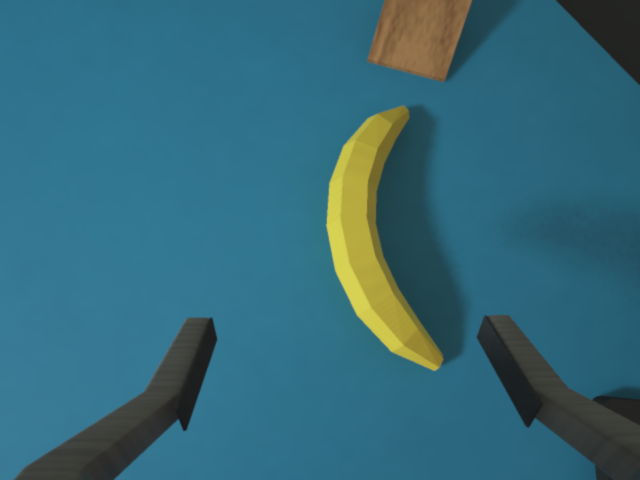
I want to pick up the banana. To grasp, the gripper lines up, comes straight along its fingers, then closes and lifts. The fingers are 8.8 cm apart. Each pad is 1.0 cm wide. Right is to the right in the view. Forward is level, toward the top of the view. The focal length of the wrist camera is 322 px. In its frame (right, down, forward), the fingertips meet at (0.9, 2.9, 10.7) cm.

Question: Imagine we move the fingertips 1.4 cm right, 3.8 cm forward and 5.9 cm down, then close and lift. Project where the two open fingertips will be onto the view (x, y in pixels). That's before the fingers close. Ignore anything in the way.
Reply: (280, 253) and (442, 252)

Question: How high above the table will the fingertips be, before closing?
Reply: 3.4 cm

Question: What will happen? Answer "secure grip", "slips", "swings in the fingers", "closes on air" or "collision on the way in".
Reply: closes on air

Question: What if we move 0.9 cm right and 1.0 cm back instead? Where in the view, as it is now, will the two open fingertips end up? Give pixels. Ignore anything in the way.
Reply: (241, 361) and (512, 359)

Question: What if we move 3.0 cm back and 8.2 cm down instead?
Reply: (257, 381) and (415, 380)

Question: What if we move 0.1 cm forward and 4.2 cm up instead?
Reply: (152, 329) and (578, 326)

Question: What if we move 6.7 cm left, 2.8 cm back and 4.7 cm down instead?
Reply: (94, 391) and (289, 389)
